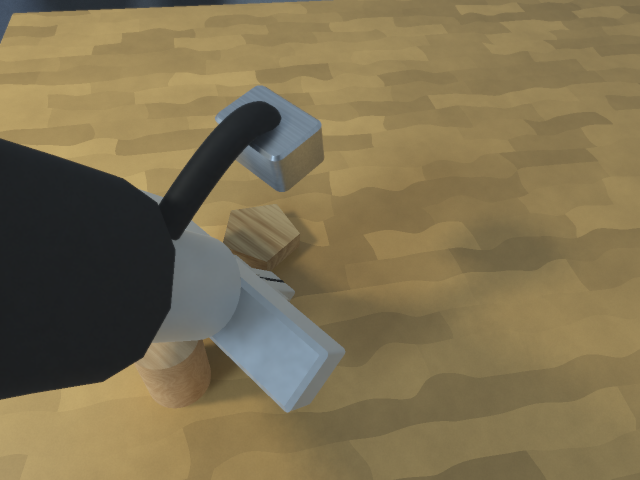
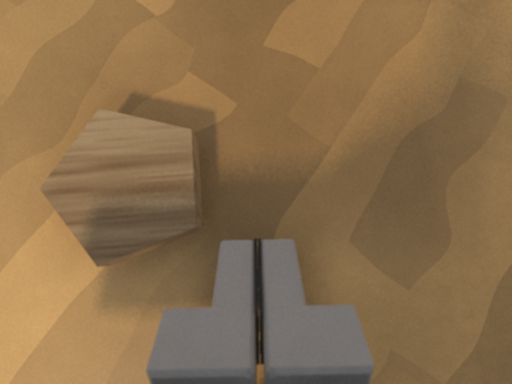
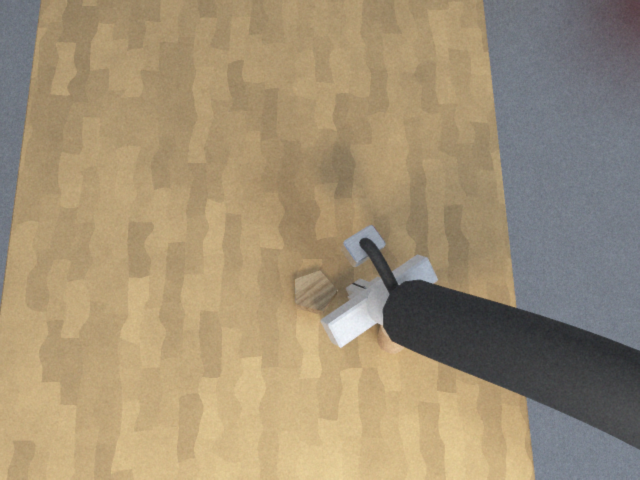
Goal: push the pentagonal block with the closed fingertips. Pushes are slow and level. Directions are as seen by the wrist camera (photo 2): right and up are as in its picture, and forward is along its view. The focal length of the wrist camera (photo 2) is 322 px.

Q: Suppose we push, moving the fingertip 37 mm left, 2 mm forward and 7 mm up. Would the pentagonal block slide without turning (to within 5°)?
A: No.
